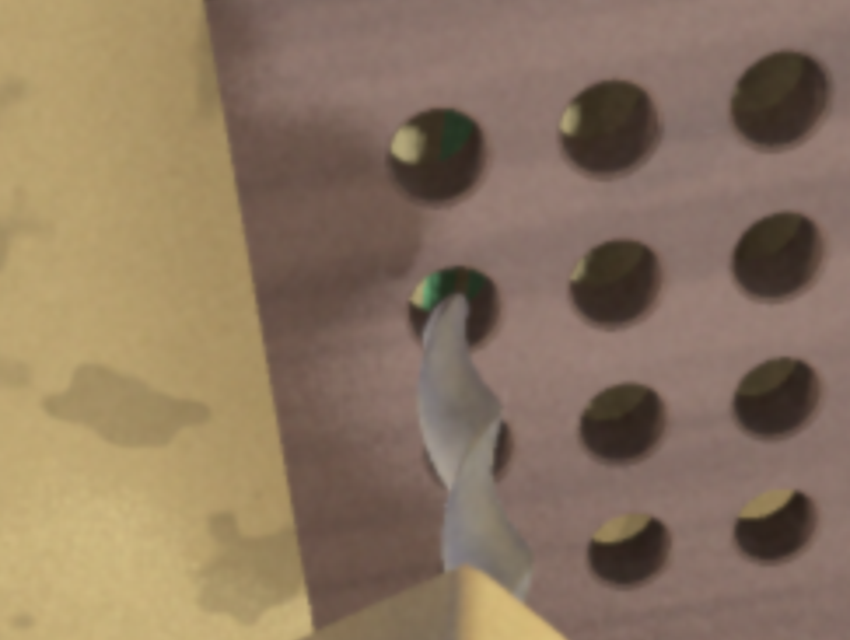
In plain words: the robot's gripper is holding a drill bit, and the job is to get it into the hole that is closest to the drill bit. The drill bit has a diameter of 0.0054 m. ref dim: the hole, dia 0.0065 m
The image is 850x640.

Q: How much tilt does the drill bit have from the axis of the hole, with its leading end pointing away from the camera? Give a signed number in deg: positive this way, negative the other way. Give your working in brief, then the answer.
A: If it were straight, the drill bit would be seen about 30° from end-on
It's seen about 39° from end-on
Its back end leans 39 - 30 = 9° further from the camera, so its leading end points nearer to the camera
Answer: -9
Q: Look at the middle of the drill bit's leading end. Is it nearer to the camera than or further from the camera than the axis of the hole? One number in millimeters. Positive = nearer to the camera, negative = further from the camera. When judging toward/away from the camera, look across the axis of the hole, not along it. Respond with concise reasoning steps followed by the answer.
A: Leading end at [444, 325], hole at [455, 311]
Gap along the axis ≈ 6.9 mm
Pushed straight in, it lands at [430, 277]
Its miss has a component of 40.1 px nearer to the camera
Scale that way ≈ 12.88 px/mm
Offset = 40.1 / 12.88 = 3.1 mm
Answer: 3.1
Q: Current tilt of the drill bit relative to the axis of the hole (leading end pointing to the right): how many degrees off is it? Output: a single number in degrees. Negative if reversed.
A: 4
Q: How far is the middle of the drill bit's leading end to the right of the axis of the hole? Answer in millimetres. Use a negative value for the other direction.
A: -1.0
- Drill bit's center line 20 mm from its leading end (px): [484, 535]
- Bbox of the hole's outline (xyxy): [409, 268, 502, 353]
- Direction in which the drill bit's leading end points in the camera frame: [-0.10, -0.76, 0.64]
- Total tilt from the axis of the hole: 10 degrees
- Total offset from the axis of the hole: 3.3 mm
